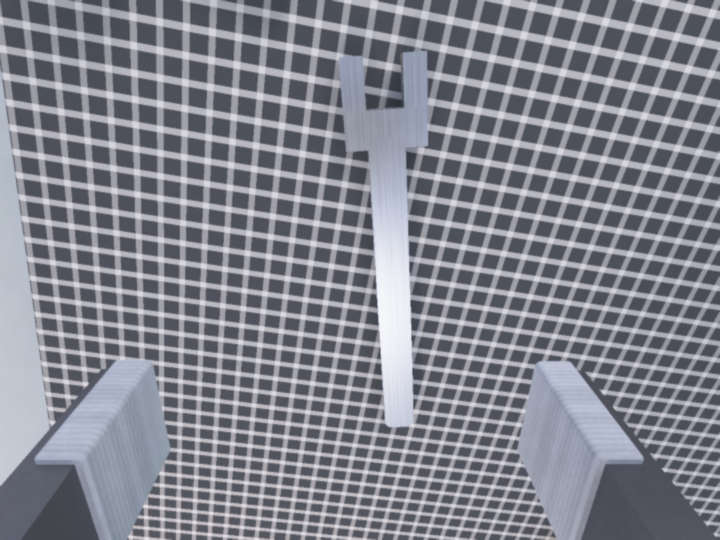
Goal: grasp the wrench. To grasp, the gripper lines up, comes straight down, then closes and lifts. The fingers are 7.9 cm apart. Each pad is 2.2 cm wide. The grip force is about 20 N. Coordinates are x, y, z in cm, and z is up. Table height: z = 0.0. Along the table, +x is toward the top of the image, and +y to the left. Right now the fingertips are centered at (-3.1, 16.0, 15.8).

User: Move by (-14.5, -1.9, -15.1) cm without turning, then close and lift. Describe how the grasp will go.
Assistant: It swings in the fingers, since they grip too far from its center of mass.

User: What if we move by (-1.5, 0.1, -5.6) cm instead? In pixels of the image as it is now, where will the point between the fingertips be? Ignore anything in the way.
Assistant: (346, 331)

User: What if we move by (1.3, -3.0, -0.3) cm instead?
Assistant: (487, 348)

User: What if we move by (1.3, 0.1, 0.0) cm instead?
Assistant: (341, 359)

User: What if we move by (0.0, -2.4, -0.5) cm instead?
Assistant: (452, 392)

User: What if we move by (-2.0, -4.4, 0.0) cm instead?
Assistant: (530, 471)

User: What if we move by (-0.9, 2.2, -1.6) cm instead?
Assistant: (263, 393)

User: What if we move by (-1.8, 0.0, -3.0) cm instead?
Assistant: (347, 386)
